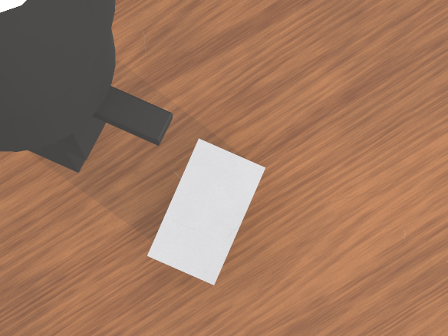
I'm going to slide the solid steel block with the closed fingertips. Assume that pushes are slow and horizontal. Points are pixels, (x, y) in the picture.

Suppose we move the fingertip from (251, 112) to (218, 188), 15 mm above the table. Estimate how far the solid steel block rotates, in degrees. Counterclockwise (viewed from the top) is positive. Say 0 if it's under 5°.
0
